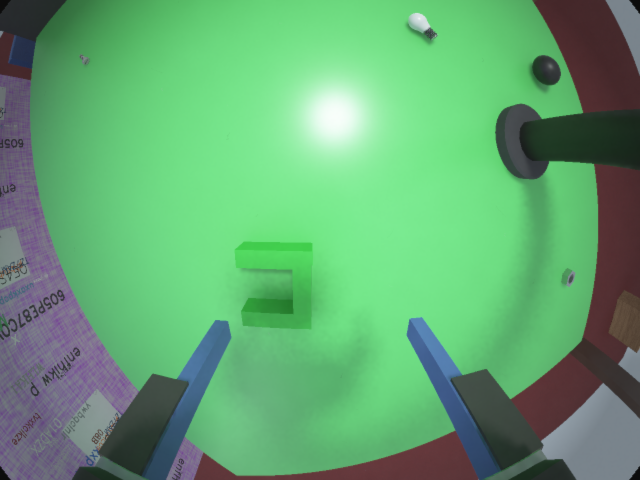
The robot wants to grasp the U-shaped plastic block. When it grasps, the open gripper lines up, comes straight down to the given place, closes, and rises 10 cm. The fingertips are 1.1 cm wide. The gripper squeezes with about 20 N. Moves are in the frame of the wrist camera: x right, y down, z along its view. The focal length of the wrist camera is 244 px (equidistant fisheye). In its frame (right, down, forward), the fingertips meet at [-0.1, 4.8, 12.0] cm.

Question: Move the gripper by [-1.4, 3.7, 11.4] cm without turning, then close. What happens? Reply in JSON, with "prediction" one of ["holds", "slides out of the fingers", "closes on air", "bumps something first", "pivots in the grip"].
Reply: {"prediction": "bumps something first"}
